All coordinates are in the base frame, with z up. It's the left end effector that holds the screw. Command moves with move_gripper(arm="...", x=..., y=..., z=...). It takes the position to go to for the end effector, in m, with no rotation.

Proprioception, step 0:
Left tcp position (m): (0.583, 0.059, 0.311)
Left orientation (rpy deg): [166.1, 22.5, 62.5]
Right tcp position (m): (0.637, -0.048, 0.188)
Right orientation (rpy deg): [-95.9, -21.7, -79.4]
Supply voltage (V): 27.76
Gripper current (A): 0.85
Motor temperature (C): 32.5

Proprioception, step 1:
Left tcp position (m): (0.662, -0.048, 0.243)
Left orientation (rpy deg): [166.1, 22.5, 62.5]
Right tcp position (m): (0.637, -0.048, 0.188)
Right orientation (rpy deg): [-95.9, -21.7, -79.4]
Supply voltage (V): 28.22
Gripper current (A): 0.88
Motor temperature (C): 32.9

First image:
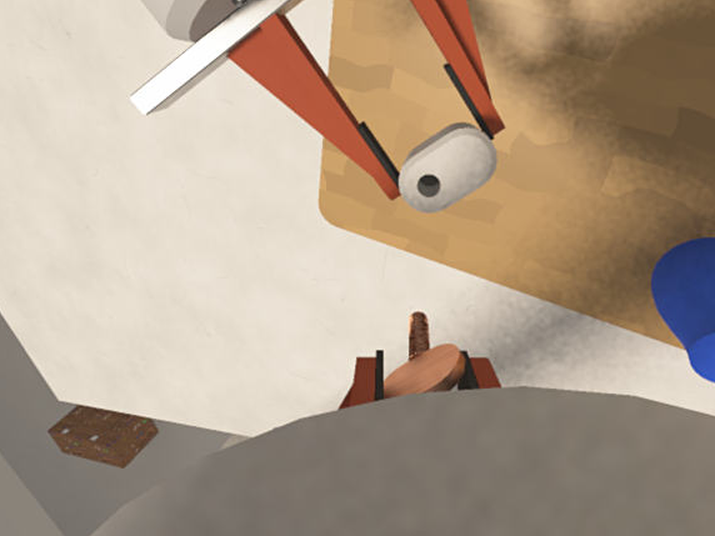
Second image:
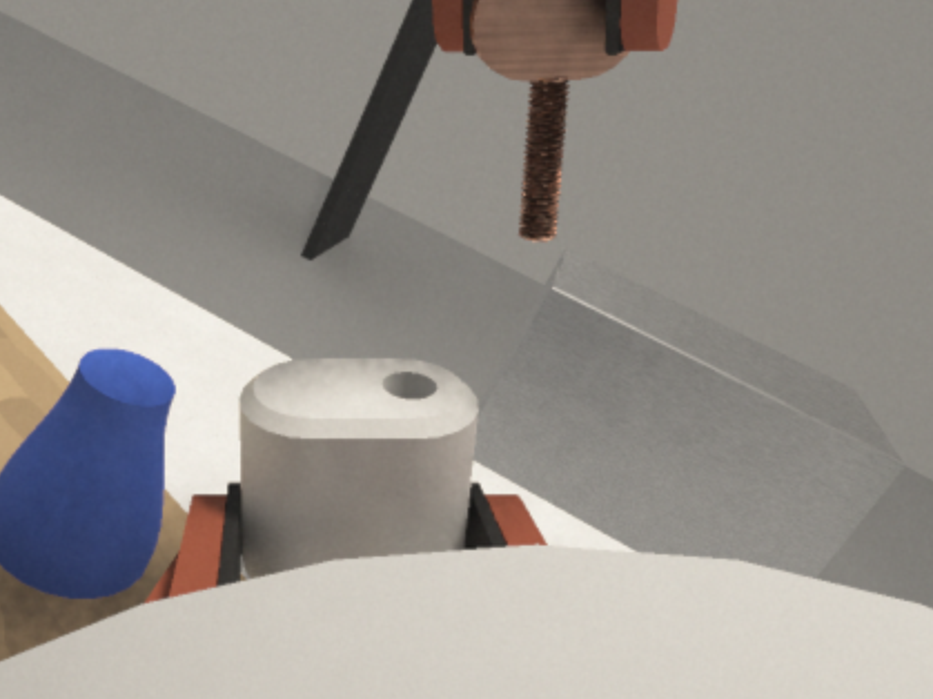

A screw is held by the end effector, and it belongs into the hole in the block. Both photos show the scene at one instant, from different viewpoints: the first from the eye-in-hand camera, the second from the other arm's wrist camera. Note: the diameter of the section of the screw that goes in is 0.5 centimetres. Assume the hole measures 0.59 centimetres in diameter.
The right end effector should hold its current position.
move_gripper(arm="right", x=0.637, y=-0.048, z=0.188)
